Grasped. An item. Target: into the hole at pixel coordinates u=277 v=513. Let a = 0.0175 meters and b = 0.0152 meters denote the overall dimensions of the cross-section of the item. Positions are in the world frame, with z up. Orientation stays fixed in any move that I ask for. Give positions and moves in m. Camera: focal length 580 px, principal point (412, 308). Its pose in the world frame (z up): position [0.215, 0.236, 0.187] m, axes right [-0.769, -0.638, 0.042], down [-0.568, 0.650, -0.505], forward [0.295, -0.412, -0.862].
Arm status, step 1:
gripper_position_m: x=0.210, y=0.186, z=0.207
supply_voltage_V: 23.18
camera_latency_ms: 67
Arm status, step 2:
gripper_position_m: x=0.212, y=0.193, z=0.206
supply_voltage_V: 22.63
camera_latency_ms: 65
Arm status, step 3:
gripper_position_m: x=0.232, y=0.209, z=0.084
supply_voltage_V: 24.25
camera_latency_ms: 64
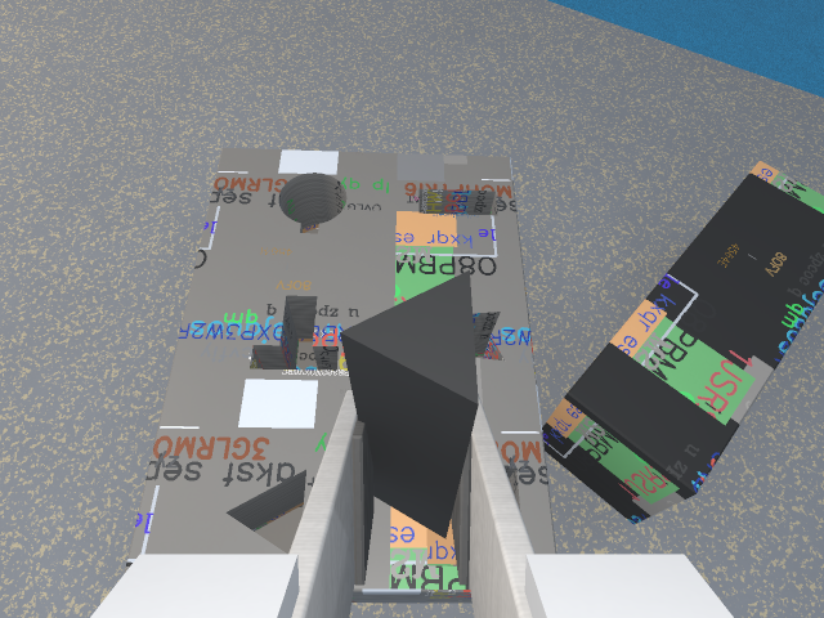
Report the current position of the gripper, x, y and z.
x=0.232, y=0.209, z=0.084

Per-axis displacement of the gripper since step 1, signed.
x=0.022, y=0.023, z=-0.123

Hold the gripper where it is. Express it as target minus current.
x=0.000, y=0.000, z=0.000

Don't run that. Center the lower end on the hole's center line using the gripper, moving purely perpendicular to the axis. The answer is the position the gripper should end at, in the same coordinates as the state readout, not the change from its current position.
x=0.258, y=0.230, z=0.084
